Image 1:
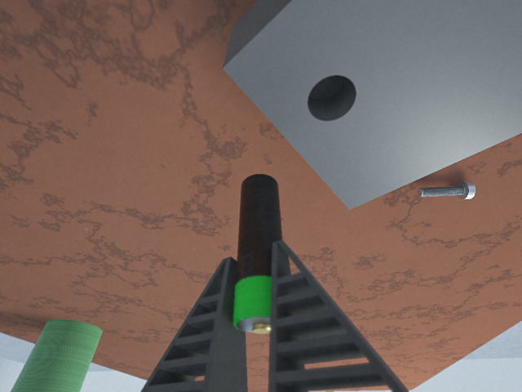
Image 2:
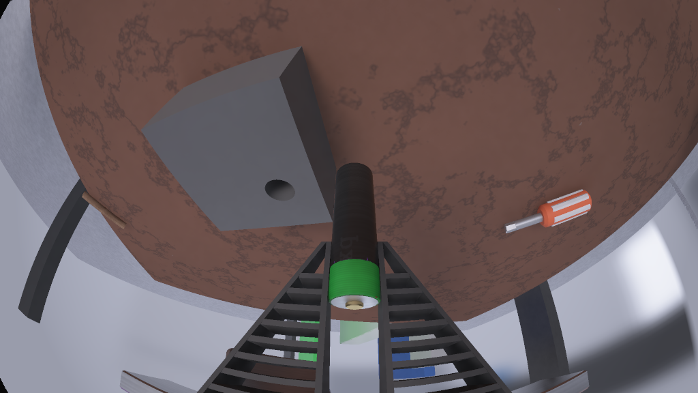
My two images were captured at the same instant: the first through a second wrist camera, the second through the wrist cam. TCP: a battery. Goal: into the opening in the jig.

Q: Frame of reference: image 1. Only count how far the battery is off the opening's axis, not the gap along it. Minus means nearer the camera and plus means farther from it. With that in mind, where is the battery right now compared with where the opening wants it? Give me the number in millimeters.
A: +26 mm

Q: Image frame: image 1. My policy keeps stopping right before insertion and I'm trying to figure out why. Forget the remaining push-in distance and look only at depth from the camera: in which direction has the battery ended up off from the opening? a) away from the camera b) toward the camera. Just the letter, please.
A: a

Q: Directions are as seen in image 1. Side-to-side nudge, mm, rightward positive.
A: 28 mm

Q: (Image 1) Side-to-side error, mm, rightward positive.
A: -28 mm

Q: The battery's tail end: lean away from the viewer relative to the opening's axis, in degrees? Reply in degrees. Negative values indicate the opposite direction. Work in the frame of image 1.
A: 1

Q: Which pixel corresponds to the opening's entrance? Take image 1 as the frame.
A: (331, 99)

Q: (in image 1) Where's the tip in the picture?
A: (259, 187)

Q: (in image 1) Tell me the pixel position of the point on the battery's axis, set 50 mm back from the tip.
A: (261, 325)

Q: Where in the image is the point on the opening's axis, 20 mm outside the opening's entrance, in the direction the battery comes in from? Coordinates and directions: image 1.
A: (345, 136)

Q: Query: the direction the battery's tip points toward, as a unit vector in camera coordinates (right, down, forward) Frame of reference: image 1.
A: [0.00, -0.75, 0.66]

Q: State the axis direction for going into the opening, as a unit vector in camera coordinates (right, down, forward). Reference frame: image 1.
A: [0.01, -0.74, 0.67]

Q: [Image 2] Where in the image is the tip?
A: (354, 175)

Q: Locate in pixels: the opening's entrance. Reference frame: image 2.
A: (279, 190)

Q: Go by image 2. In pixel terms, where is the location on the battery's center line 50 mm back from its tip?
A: (354, 303)

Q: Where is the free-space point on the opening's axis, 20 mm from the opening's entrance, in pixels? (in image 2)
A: (271, 225)

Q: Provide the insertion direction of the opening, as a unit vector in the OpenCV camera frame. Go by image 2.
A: [0.00, -0.76, 0.65]

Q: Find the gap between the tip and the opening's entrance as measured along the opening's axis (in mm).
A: 7 mm

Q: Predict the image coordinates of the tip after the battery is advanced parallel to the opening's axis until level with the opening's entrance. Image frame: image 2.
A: (354, 164)

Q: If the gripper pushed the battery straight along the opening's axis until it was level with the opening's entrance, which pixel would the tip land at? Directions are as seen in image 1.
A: (259, 175)

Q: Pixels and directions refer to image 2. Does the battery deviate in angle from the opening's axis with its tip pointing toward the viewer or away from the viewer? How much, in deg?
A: Away, 1°

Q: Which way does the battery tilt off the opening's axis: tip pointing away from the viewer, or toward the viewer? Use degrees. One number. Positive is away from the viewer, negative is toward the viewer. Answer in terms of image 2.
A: 1
